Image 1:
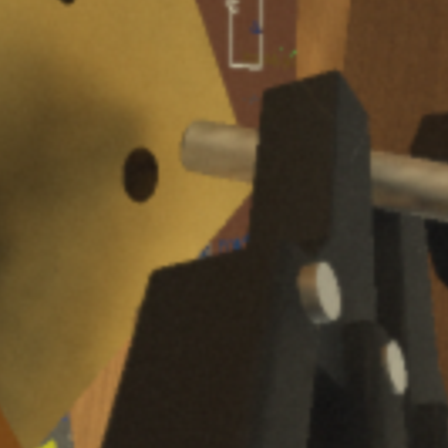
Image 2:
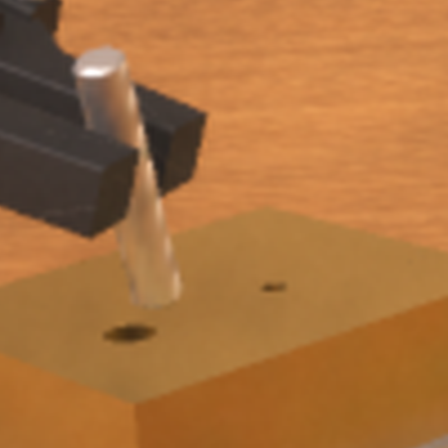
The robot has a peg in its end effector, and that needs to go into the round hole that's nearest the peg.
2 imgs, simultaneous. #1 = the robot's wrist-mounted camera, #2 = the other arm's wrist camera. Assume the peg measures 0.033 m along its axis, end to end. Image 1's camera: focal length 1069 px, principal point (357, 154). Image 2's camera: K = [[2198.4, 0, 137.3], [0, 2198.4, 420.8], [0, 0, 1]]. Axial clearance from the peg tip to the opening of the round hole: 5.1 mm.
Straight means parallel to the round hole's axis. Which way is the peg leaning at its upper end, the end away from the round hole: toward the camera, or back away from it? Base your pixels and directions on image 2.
Toward the camera

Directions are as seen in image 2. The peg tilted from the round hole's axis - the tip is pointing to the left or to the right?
Right

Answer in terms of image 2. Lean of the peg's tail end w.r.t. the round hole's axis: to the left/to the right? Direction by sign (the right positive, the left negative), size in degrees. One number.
-8.1

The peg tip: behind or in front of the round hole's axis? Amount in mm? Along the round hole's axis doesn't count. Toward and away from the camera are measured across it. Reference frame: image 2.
In front, 2 mm

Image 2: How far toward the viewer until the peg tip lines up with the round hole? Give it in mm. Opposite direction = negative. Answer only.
-2
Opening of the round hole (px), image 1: (141, 175)
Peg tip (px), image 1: (189, 144)
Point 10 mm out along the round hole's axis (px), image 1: (211, 177)
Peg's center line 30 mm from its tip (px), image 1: (442, 191)
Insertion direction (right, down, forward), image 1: [-0.89, -0.02, 0.46]
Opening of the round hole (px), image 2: (130, 333)
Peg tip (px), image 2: (157, 296)
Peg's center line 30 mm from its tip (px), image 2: (104, 83)
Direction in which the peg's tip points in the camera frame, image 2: [0.21, 0.78, 0.59]
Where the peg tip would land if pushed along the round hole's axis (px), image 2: (161, 336)
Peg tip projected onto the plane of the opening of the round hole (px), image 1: (153, 143)
